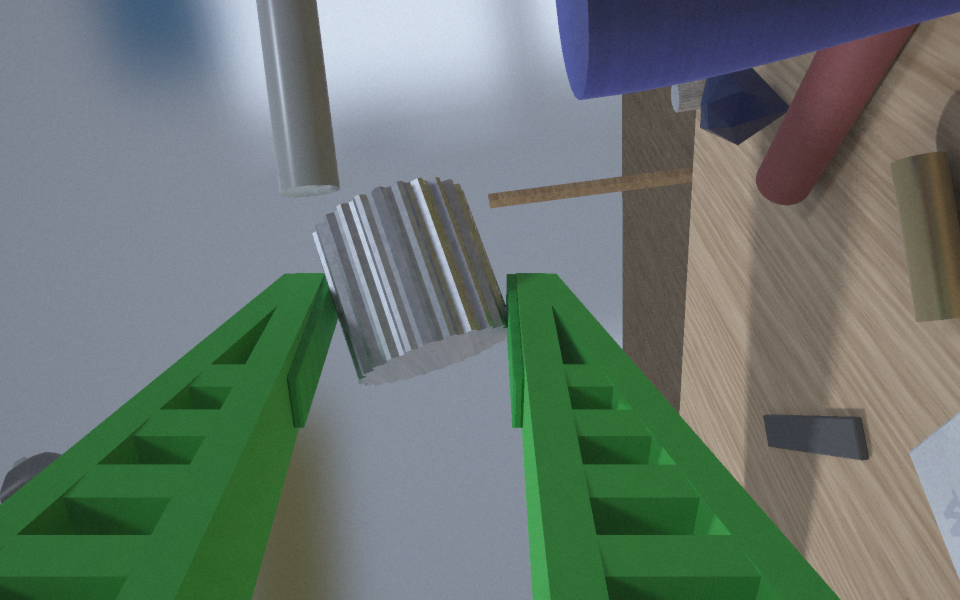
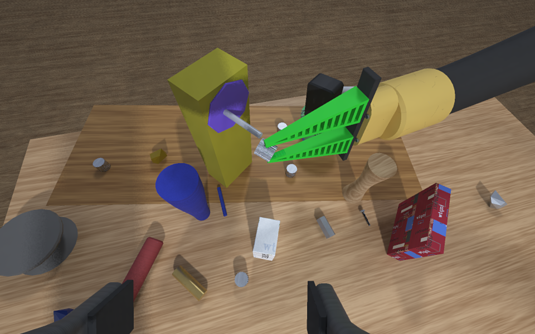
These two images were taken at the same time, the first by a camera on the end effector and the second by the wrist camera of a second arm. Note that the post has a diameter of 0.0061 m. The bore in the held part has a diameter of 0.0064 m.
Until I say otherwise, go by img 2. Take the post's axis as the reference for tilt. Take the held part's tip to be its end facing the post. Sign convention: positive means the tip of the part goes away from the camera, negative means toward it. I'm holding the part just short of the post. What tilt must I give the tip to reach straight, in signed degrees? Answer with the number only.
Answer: 16
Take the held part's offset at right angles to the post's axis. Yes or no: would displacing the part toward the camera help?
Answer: Yes
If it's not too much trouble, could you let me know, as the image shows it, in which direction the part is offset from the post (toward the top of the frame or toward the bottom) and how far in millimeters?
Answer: Toward the bottom of the frame, 9 mm
